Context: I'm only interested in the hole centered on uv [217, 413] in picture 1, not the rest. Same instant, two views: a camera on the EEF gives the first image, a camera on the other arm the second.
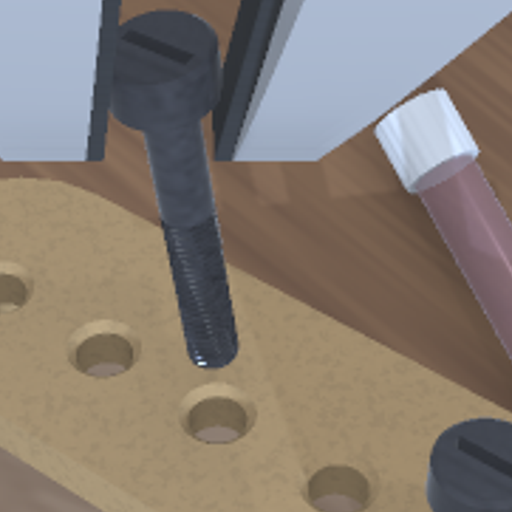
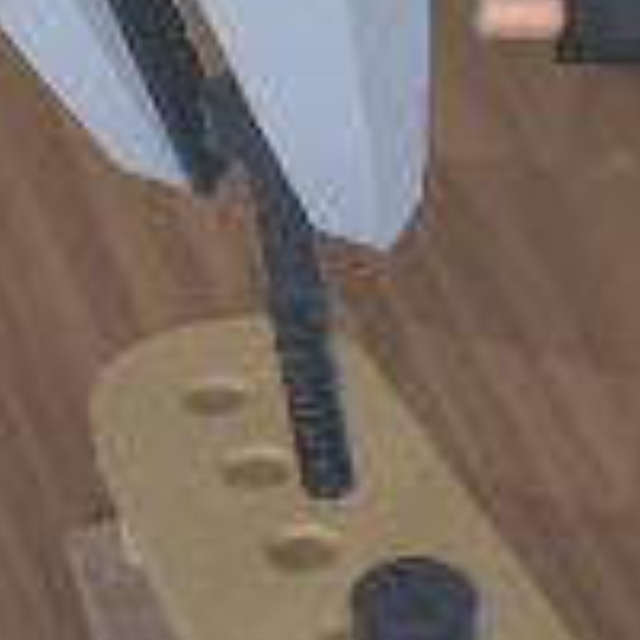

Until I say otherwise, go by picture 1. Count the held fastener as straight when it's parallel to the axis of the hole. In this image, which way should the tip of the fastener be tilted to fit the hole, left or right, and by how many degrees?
Left, 6.3 degrees

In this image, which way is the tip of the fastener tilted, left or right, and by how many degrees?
Right, 6.3 degrees

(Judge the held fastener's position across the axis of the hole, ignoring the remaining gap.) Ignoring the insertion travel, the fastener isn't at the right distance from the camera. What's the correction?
Bring it closer to the camera.

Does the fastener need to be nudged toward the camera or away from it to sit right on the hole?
Toward it

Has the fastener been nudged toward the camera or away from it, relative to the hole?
Away from it
